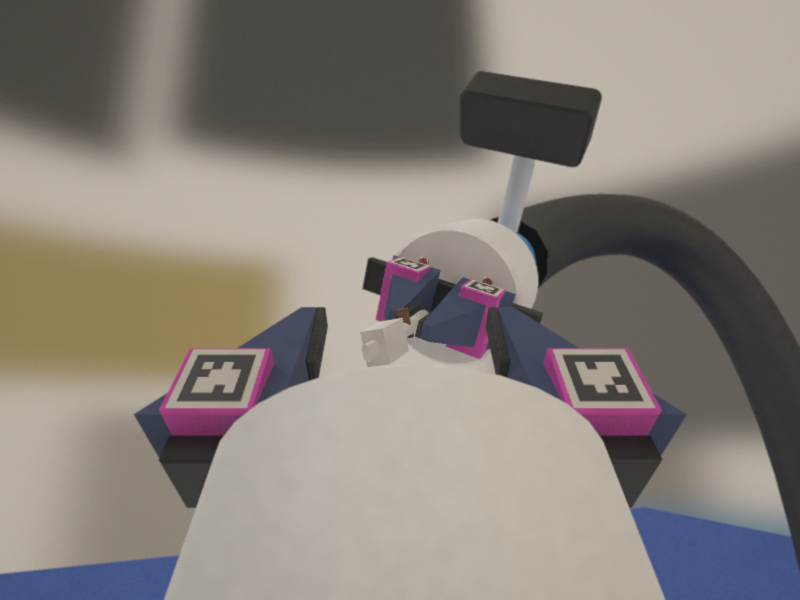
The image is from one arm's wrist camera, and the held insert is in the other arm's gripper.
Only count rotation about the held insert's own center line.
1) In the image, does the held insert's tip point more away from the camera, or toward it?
Toward

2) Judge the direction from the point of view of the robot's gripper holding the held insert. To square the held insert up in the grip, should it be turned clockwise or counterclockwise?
Counterclockwise
